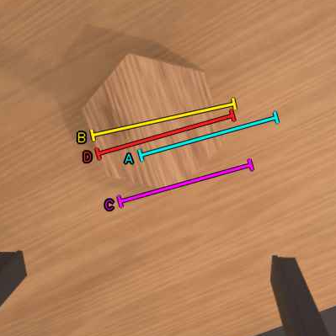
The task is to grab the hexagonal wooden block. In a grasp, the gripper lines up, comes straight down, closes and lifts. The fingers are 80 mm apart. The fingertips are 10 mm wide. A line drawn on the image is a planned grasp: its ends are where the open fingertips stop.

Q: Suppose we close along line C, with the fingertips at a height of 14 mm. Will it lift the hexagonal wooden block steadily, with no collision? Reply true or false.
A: false
